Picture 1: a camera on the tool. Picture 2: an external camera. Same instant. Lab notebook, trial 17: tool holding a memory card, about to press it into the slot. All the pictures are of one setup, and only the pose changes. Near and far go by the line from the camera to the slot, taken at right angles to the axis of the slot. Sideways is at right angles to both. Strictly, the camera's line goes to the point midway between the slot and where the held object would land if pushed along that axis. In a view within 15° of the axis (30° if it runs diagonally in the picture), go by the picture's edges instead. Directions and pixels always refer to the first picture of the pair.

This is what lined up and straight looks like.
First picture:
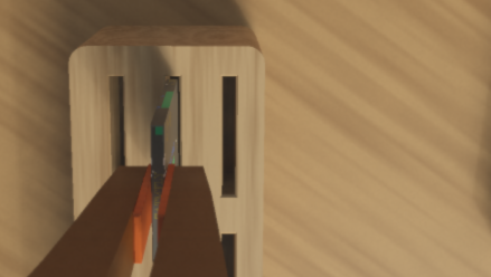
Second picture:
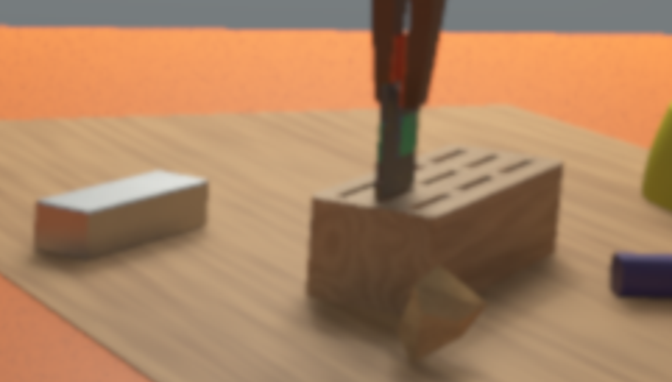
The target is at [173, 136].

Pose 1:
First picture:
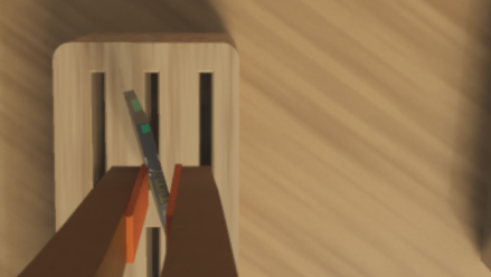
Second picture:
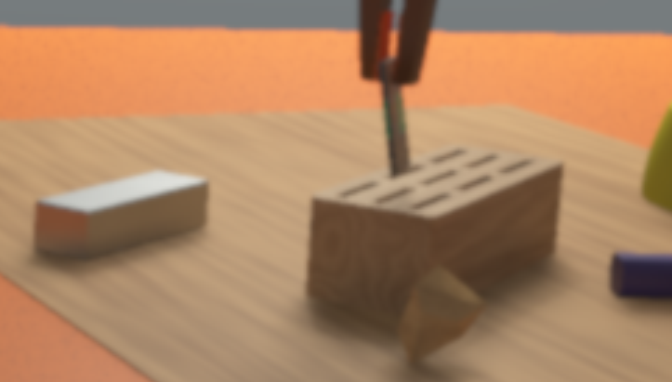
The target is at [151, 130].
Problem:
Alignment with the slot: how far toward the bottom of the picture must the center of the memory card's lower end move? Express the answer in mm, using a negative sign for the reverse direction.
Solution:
-2.0

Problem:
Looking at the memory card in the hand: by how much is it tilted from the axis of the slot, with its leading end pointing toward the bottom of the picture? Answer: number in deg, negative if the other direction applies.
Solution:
0

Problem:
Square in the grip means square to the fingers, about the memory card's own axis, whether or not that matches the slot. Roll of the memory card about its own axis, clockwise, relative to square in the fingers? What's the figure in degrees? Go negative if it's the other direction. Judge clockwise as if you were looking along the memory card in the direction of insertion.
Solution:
-15

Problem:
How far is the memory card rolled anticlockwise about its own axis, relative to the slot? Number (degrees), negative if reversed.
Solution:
+15
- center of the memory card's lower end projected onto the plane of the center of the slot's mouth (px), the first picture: [148, 140]

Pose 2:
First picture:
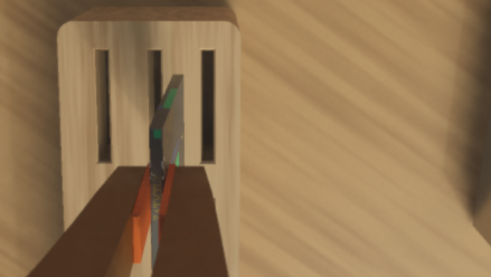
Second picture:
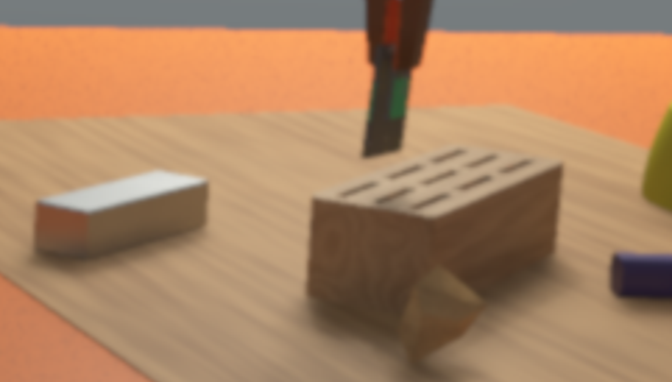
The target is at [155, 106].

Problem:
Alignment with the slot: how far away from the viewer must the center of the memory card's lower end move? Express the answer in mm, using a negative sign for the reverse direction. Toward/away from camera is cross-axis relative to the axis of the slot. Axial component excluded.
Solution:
-0.8

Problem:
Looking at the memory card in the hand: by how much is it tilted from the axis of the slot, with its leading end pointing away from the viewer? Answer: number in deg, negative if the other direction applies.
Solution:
-3

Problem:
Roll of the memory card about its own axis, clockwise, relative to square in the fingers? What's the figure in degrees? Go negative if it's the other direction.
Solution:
0

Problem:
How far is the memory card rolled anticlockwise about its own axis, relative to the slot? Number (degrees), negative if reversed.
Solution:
0
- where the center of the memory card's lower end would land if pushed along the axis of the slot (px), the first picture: [182, 118]

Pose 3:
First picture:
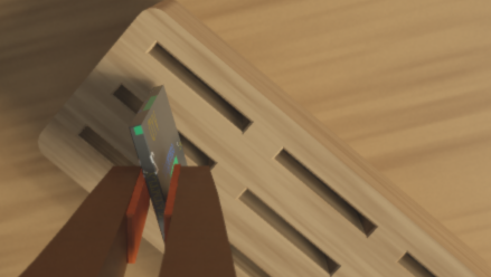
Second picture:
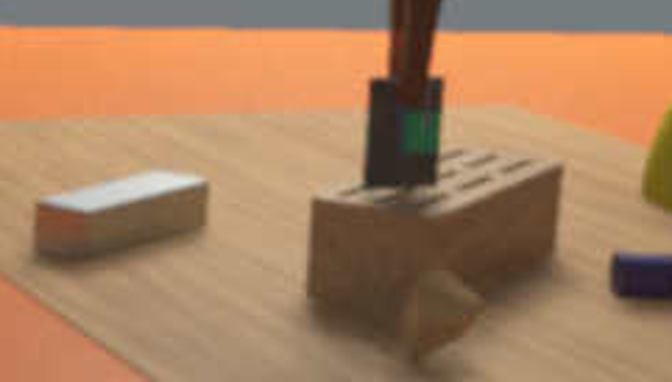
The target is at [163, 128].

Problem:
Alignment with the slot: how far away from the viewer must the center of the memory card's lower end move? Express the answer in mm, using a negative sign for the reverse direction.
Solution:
-1.2

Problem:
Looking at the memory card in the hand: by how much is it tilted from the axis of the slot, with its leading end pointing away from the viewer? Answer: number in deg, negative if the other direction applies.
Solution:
+1

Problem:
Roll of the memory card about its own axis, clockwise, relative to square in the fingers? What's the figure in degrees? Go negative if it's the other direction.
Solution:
-16

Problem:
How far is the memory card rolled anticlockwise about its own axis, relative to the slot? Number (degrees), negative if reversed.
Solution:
-34
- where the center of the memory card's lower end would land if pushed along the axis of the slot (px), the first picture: [176, 140]
